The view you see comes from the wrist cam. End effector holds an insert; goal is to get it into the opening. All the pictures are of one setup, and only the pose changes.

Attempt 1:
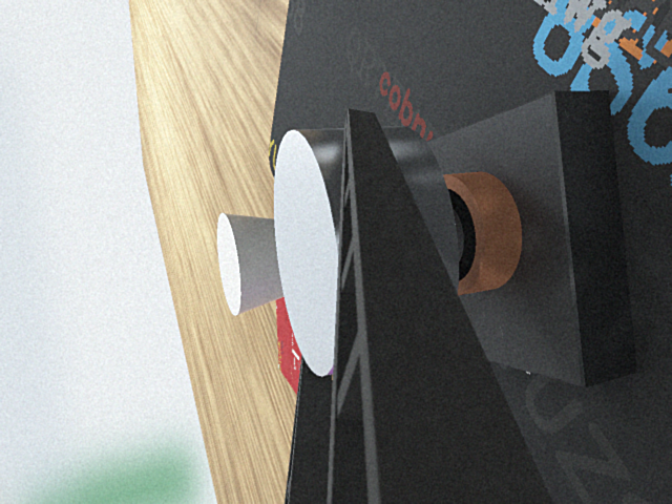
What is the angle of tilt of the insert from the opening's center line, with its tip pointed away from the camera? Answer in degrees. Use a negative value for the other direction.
0

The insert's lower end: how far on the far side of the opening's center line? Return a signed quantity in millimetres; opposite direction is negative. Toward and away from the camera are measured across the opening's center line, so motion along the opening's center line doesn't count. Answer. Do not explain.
0.0

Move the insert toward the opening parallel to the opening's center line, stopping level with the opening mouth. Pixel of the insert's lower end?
(446, 235)

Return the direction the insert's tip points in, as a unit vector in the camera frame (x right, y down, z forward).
[0.92, -0.12, 0.37]

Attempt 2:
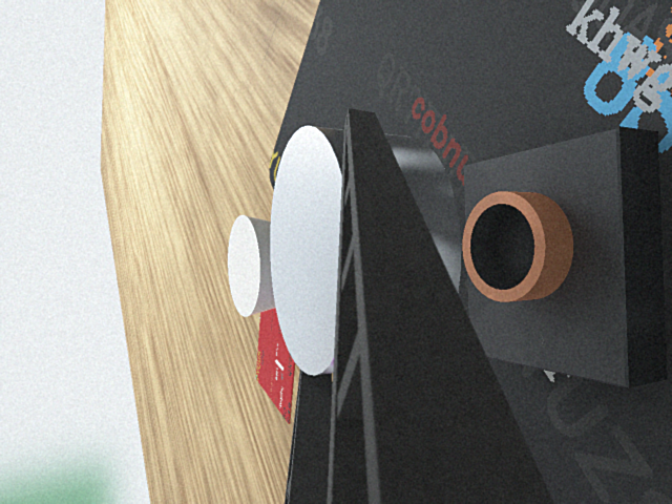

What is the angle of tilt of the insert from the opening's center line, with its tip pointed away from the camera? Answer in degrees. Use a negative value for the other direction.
0

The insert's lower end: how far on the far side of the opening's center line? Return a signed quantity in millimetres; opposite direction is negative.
0.0

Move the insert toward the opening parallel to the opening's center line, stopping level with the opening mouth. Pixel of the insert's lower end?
(500, 246)

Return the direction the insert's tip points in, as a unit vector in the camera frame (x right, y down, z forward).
[0.88, -0.02, 0.47]

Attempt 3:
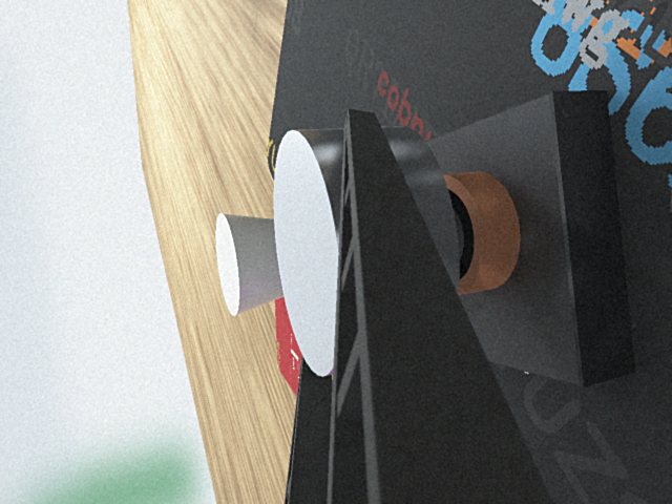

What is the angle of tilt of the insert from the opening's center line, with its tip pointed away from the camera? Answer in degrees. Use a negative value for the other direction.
0

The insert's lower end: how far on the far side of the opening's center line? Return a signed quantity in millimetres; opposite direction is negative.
0.0

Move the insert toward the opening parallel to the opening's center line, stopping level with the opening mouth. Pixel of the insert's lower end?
(444, 235)

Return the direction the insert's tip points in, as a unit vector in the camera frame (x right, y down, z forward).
[0.92, -0.12, 0.38]

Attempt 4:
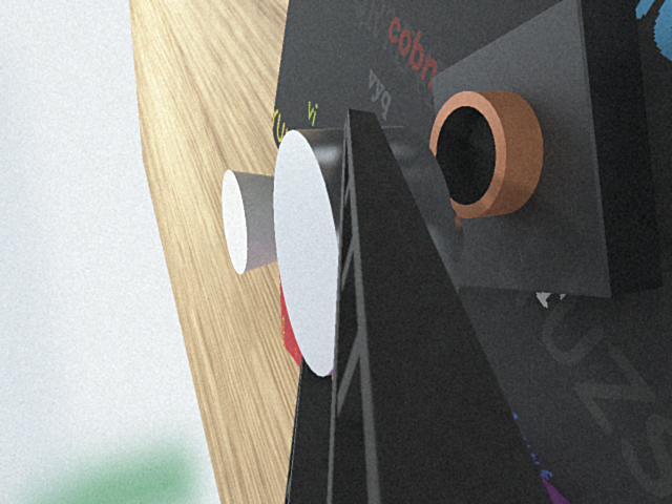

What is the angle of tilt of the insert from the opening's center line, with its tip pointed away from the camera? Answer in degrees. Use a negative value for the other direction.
0

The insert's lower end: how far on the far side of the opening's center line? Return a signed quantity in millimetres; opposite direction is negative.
3.4

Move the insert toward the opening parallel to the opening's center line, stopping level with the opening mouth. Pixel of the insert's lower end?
(459, 233)

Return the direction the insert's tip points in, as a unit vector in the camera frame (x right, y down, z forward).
[0.92, -0.12, 0.38]
